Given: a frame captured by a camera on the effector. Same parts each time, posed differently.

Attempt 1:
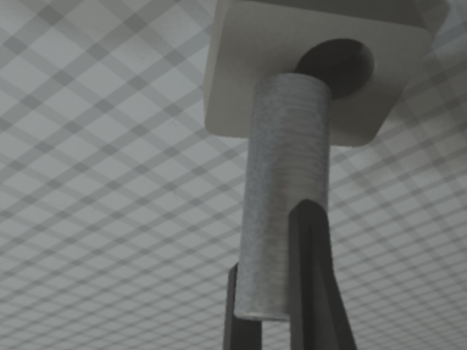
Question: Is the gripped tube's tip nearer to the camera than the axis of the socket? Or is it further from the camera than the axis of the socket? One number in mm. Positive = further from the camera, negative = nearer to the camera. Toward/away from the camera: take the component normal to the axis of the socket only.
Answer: 0.2
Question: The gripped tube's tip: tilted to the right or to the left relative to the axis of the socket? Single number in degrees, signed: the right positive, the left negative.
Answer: 13
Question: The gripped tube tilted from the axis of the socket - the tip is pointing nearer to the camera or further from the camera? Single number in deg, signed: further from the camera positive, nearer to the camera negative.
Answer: -15
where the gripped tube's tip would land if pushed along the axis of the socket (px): [290, 85]
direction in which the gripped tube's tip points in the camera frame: [0.06, -0.95, 0.29]
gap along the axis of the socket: 4.3 mm

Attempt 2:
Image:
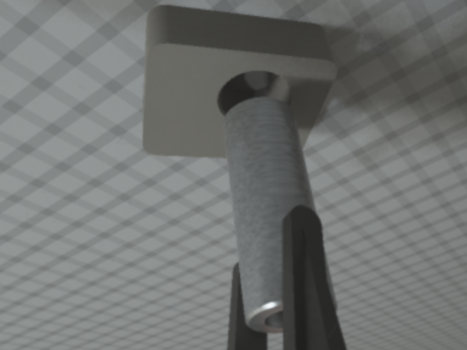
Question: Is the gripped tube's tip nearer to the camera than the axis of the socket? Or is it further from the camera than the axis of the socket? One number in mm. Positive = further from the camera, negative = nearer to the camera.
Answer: 0.0
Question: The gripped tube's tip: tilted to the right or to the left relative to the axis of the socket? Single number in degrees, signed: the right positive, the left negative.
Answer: 0
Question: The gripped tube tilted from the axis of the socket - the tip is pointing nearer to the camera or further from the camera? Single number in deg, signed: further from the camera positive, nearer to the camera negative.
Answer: 0
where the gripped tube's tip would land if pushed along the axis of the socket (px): [255, 99]
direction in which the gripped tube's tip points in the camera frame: [-0.14, -0.83, 0.54]
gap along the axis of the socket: 11.3 mm

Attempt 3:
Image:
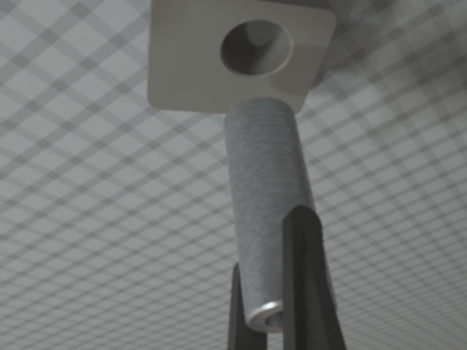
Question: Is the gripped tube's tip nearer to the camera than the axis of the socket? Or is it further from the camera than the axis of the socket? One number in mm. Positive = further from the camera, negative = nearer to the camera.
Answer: 5.5
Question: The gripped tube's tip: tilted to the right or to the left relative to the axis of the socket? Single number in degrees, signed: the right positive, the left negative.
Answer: 0
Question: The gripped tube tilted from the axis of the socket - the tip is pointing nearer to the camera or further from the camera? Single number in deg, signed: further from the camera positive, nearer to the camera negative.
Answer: 0
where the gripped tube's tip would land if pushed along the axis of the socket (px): [249, 64]
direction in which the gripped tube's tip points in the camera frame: [-0.14, -0.83, 0.54]
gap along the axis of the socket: 29.4 mm

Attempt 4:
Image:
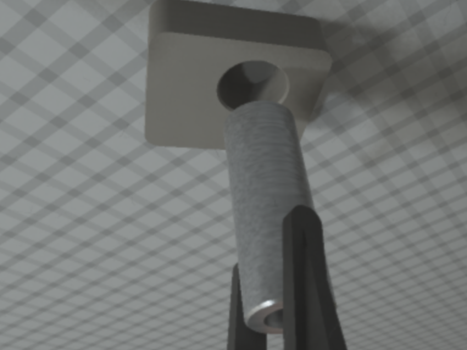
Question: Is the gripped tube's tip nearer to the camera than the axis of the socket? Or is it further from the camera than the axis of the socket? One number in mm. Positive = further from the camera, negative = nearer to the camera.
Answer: -0.1
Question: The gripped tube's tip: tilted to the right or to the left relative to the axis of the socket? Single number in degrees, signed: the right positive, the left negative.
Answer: 0
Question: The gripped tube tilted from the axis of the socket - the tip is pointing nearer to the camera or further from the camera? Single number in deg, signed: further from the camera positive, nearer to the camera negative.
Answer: 0
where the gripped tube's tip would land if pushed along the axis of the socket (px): [253, 89]
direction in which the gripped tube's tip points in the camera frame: [-0.14, -0.81, 0.57]
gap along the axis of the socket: 19.0 mm

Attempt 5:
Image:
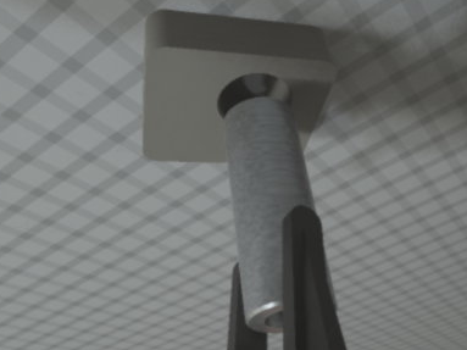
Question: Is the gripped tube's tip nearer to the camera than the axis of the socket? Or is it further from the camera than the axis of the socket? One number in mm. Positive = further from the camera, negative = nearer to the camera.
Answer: 0.0
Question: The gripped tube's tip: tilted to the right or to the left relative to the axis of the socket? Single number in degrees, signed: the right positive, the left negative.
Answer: 1
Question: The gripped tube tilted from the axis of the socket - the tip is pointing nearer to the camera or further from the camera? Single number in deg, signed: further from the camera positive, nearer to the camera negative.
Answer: -1
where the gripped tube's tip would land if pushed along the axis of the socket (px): [255, 102]
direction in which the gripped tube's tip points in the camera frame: [-0.14, -0.83, 0.54]
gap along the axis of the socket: 10.1 mm
